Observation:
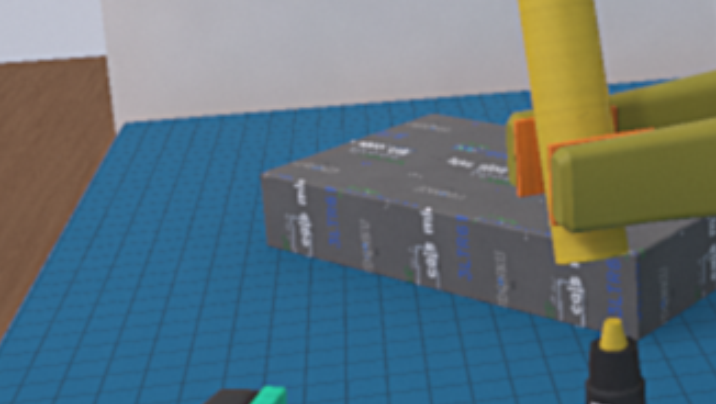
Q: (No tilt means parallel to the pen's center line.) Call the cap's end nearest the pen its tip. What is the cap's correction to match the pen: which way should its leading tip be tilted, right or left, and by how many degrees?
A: Left, 6 degrees

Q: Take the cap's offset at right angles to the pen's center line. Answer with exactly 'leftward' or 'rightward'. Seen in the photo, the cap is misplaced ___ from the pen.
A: leftward

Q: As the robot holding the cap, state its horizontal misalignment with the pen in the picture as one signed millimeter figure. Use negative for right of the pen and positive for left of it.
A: +3.4 mm

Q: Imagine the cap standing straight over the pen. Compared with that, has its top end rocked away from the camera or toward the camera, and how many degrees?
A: Away from the camera, 16 degrees.

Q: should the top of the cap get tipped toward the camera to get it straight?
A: yes

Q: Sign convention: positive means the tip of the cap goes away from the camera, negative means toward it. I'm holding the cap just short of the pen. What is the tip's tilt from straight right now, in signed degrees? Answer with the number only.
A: -16
